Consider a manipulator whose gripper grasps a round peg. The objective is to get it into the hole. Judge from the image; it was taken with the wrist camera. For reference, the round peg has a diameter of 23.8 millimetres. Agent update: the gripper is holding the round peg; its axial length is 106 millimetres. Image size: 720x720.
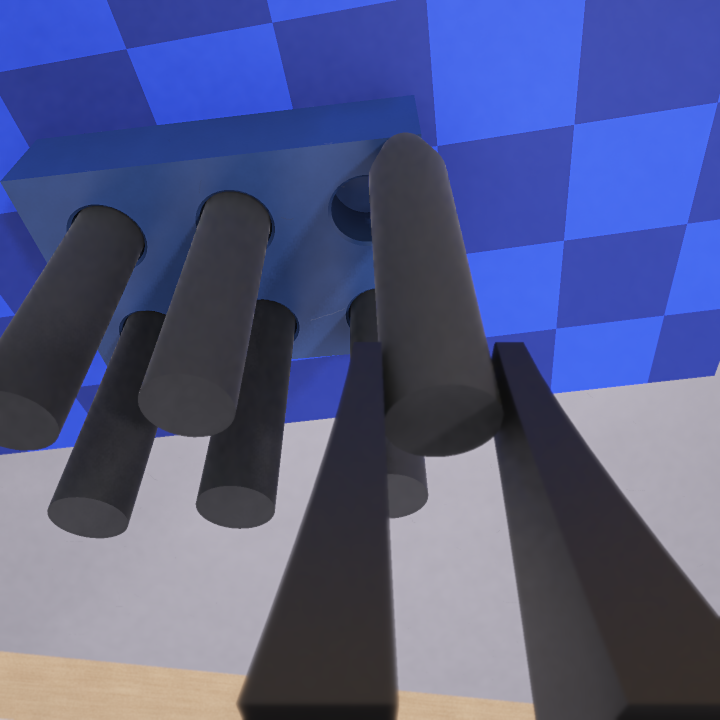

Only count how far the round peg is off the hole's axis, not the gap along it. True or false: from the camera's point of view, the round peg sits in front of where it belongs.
True
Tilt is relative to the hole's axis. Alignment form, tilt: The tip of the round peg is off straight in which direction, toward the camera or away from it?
The tip is off straight by 3.1° toward the camera.
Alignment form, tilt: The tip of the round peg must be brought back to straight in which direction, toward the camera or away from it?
The tip must be brought back 3.1° away from the camera.
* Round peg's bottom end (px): [404, 155]
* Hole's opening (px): [367, 212]
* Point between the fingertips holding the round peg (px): [435, 365]
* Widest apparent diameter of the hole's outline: 73 px
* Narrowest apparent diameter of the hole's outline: 65 px
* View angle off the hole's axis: 30.2 degrees
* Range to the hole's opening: 21.3 cm
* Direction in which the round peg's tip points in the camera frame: [-0.03, -0.74, 0.67]
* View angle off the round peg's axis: 28.8 degrees
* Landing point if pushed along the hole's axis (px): [403, 152]
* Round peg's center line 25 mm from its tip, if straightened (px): [409, 194]
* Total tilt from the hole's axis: 3.2 degrees
